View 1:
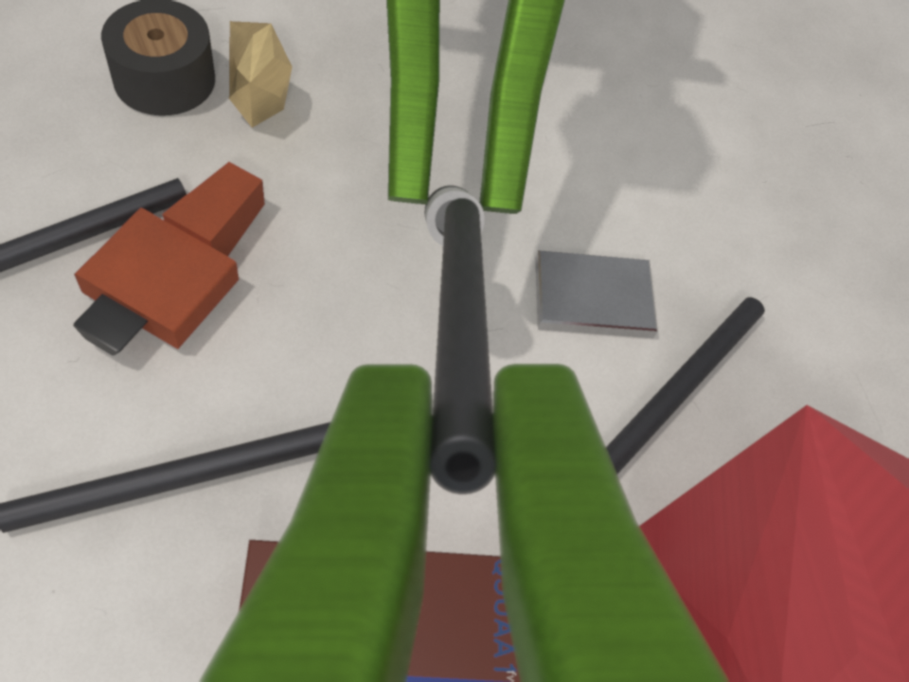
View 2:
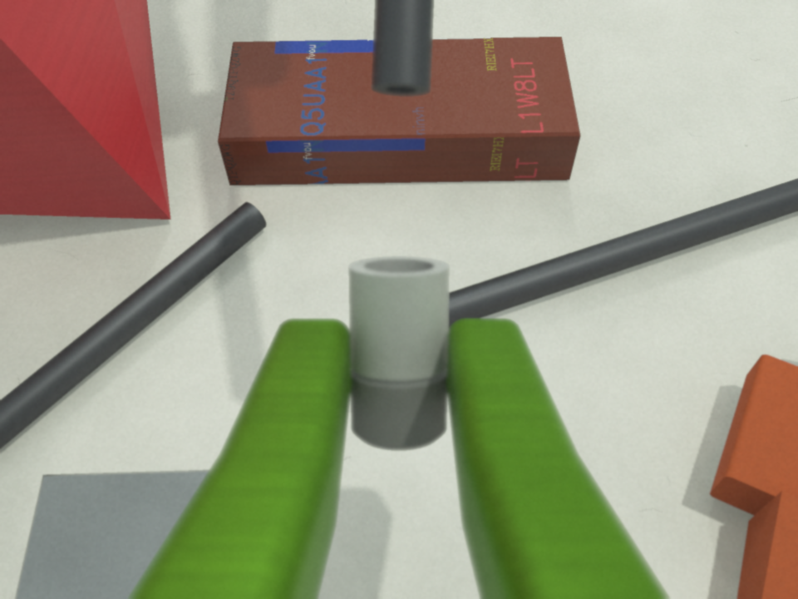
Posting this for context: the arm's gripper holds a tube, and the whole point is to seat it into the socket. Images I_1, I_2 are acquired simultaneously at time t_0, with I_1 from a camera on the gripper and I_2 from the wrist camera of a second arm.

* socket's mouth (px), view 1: (455,220)
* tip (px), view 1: (462,214)
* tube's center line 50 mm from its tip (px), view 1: (462,303)
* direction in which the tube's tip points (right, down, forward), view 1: [0.01, -0.40, 0.92]
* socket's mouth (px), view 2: (398,265)
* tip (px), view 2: (400,89)
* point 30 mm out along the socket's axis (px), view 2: (399,28)
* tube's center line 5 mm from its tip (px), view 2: (402,48)
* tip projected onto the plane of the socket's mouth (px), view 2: (400,270)
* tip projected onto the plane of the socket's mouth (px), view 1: (456,206)
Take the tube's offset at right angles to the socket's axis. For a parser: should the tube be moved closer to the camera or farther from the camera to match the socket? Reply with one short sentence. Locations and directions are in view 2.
It should be moved farther from the camera.
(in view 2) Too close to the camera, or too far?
Too close.
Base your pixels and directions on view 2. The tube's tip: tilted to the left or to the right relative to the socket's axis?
left
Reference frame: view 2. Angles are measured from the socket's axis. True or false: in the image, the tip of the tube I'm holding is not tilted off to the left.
False
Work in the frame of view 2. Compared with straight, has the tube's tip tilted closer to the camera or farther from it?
Closer to the camera.
